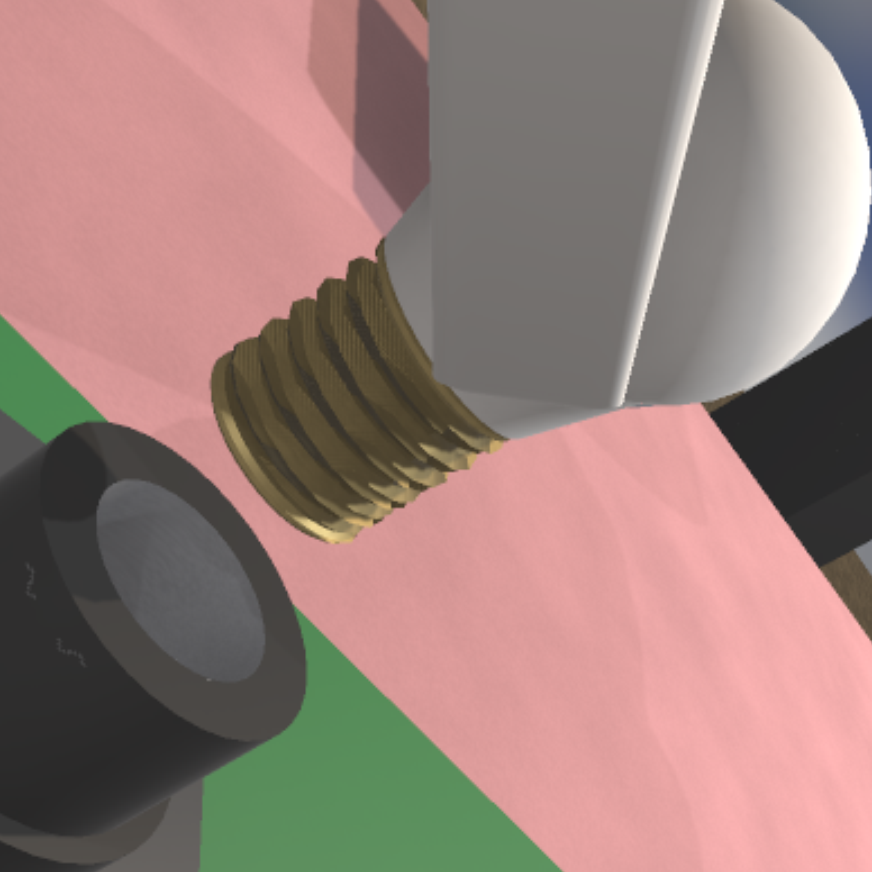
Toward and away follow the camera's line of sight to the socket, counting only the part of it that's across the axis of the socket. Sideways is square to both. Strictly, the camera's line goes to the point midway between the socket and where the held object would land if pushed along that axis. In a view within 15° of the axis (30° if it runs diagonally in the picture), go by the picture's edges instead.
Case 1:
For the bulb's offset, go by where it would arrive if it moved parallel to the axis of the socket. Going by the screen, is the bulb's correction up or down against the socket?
The correction is down on the screen.
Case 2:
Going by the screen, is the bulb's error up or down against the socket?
The error is up on the screen.
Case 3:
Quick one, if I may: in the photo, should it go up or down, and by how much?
Down, 3.4 mm
